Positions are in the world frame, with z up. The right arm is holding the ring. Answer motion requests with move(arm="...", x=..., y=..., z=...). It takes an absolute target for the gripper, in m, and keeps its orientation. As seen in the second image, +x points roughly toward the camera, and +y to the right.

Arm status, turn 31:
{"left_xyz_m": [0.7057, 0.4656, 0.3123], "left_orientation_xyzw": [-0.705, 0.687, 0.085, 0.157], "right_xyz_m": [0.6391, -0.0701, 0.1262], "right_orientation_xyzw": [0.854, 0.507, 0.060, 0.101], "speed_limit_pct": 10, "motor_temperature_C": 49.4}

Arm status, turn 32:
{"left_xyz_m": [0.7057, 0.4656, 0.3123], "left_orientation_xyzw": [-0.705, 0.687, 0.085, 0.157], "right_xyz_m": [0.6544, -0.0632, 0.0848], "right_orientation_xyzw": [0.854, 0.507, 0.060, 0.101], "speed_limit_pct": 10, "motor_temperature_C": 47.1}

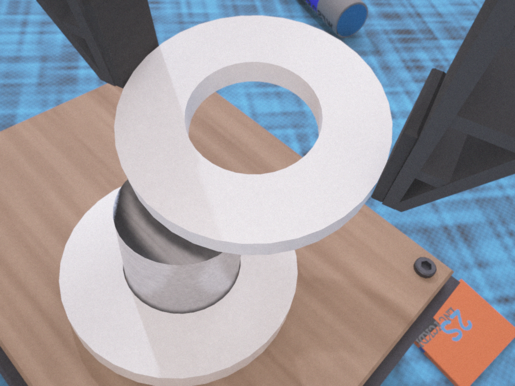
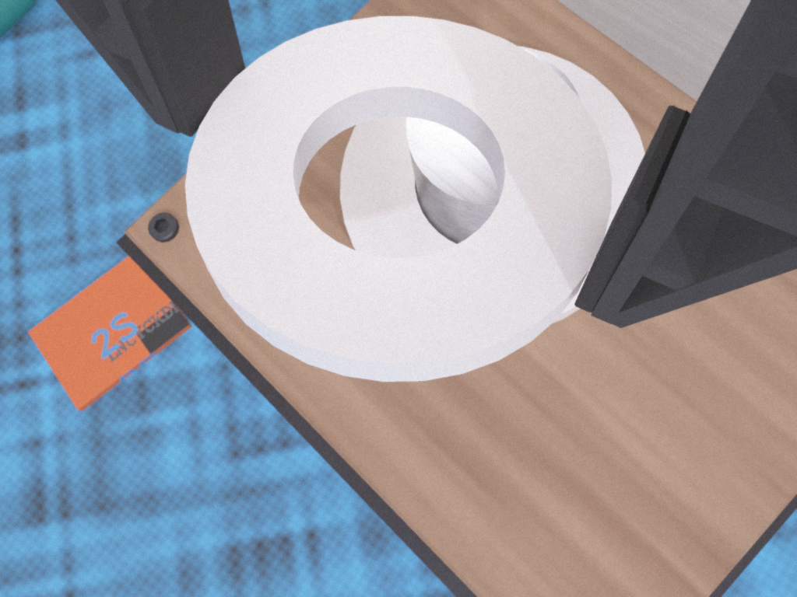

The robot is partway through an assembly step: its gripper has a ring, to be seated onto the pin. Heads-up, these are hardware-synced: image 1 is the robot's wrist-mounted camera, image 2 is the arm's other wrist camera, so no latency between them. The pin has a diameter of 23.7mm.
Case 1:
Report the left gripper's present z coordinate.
0.3123
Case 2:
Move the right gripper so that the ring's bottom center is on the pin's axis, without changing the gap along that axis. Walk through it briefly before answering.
Now at [0.6544, -0.0632, 0.0848]
Move by [-0.0126, 0.0126, 0.0000]
x: 0.6544 - 0.0126 = 0.6418
y: -0.0632 + 0.0126 = -0.0506
z: 0.0848 + 0.0000 = 0.0848
Answer: move(arm="right", x=0.6418, y=-0.0506, z=0.0848)
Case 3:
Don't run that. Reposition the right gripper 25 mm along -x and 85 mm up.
move(arm="right", x=0.6294, y=-0.0632, z=0.1698)
